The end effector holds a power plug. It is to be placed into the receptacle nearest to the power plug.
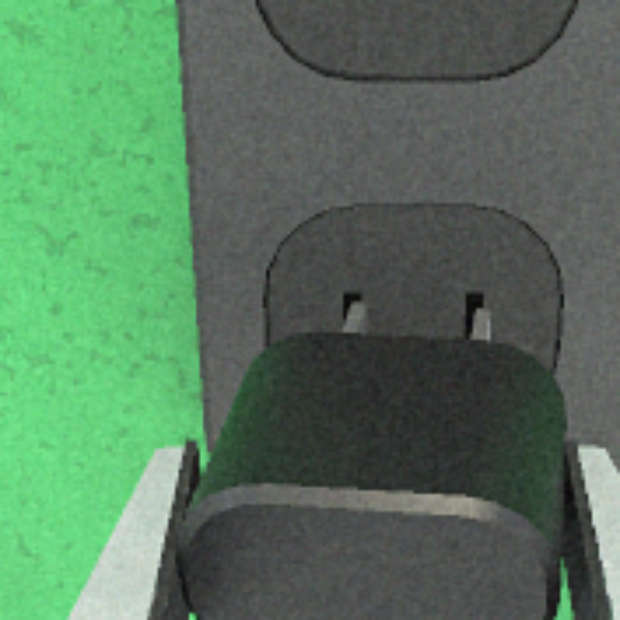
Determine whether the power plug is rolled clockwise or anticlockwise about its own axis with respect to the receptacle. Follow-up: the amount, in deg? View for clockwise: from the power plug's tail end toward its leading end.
0°

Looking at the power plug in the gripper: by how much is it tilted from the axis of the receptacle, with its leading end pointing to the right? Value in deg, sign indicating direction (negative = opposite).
+8

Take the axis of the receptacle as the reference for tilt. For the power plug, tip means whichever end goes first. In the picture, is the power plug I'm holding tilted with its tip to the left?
No

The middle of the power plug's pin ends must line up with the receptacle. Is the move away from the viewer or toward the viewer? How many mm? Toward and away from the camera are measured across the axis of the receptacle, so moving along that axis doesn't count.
away, 0.1 mm

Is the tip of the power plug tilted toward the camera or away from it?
toward

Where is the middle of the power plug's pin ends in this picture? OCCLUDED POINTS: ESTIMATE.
[421, 332]

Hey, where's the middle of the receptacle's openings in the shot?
[413, 324]

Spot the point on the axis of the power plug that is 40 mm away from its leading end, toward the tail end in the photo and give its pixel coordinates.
[370, 559]

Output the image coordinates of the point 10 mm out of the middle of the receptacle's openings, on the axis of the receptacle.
[415, 358]

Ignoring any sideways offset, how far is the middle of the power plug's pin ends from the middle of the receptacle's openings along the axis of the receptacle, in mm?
3.0 mm

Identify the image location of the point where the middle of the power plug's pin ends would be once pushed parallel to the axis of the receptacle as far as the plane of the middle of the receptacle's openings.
[420, 322]

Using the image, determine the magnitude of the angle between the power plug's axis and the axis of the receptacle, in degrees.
10°
